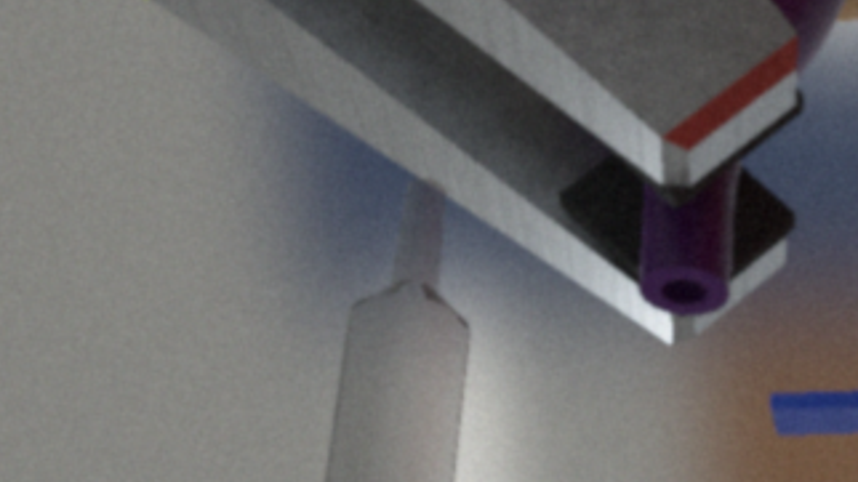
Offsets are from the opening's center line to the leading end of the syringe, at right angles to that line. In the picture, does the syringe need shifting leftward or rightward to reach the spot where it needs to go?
It needs shifting rightward.
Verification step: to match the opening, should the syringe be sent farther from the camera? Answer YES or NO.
YES
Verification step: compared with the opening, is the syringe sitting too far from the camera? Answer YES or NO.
NO
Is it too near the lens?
Yes
